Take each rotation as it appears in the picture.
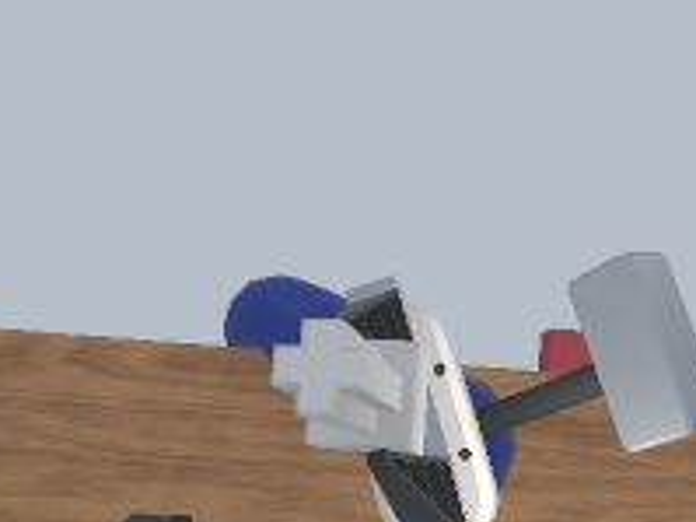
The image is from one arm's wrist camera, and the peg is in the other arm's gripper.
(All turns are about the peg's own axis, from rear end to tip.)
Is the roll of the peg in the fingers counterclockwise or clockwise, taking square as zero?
clockwise
